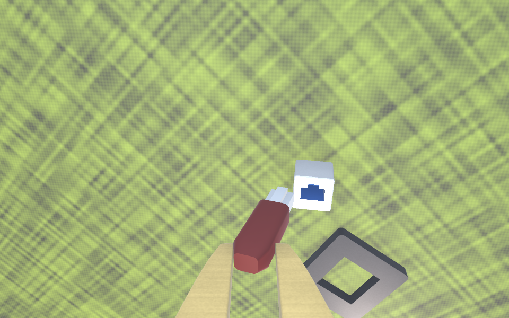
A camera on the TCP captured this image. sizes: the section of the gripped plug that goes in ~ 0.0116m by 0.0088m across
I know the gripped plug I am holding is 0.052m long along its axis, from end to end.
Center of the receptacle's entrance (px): [312, 194]
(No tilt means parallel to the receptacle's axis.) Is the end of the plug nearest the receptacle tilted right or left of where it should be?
right
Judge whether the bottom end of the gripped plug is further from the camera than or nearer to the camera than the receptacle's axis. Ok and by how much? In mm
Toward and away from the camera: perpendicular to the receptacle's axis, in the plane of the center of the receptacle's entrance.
1.3 mm further
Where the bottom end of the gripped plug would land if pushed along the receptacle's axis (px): [283, 194]
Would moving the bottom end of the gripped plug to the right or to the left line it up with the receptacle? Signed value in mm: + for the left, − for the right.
-14.8
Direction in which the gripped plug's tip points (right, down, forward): [0.34, -0.42, 0.84]
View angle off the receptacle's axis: 31 degrees
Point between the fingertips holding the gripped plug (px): [254, 246]
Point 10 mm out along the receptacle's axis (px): [312, 204]
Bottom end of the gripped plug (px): [282, 196]
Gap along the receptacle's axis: 2.3 mm
